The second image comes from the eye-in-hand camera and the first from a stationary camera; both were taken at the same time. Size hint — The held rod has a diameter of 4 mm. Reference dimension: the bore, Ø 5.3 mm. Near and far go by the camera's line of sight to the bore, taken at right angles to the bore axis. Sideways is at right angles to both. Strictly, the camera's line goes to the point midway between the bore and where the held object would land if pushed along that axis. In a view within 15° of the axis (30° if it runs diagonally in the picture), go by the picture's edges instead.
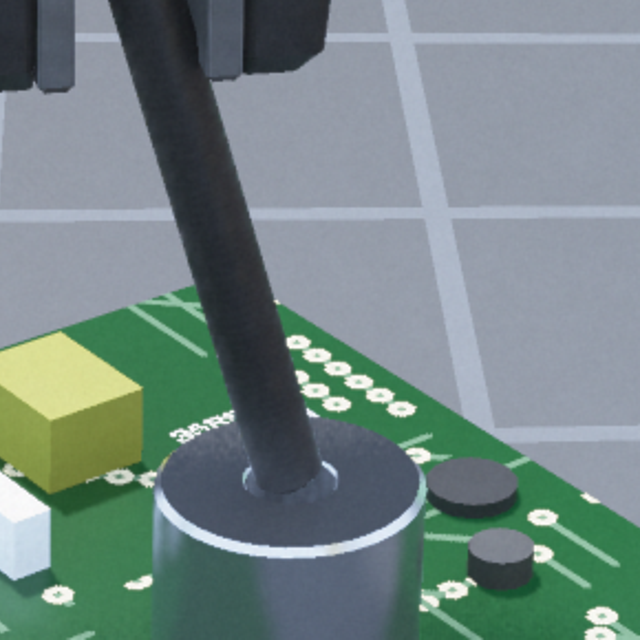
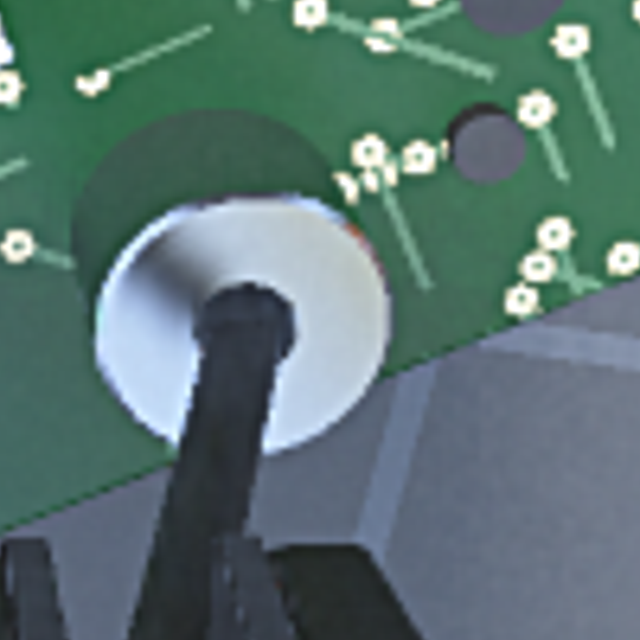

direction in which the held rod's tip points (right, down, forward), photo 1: [0.19, 0.88, 0.44]
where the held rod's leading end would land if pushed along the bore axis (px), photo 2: (241, 343)
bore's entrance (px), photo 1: (290, 479)
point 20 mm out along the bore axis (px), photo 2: (324, 529)
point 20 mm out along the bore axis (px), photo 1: (301, 166)
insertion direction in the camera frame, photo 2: [0.00, -0.36, 0.93]
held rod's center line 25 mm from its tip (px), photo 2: (180, 616)
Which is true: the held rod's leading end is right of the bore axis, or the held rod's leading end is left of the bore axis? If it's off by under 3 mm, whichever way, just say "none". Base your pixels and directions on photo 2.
none
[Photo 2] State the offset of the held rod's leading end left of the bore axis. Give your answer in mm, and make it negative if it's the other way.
0.5
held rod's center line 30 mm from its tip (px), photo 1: (158, 35)
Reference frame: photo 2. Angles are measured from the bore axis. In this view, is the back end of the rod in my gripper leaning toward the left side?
Yes
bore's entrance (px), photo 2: (246, 330)
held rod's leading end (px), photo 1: (290, 477)
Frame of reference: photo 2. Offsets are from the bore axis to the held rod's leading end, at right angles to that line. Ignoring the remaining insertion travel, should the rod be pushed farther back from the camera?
No.
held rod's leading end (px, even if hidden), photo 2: (242, 348)
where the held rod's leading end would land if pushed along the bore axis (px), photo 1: (290, 486)
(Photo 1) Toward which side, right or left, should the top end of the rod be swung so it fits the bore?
right
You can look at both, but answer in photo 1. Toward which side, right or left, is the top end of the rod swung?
left
